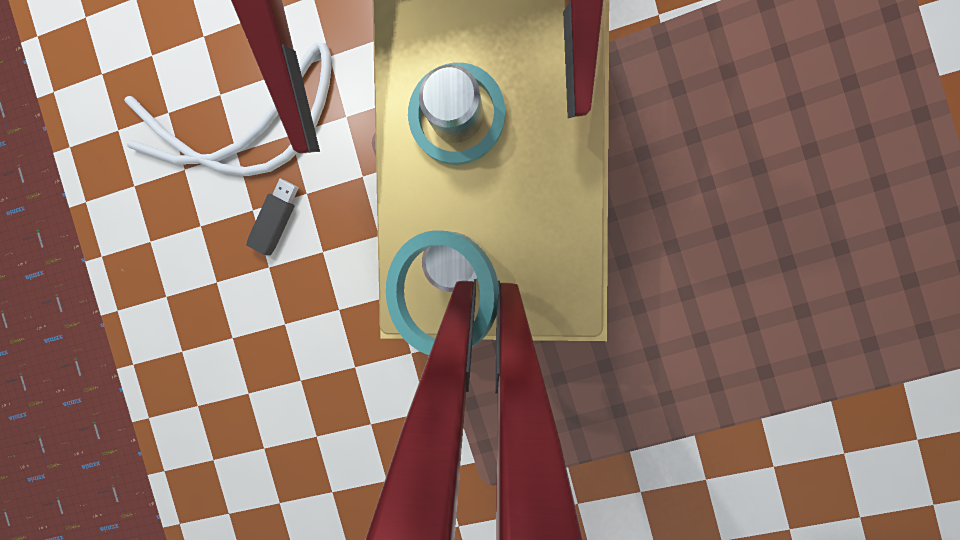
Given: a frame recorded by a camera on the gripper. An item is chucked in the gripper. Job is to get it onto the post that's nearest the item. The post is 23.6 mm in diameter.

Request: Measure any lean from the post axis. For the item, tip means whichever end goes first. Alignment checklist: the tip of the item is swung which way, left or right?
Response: right

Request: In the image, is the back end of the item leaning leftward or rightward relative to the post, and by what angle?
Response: Leftward, 21°

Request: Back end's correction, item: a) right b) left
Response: a

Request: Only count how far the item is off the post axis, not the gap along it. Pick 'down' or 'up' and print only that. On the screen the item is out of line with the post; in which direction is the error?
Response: down

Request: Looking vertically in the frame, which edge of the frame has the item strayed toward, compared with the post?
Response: The bottom edge

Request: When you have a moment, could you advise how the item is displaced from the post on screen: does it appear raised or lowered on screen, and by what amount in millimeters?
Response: Lowered, 10 mm
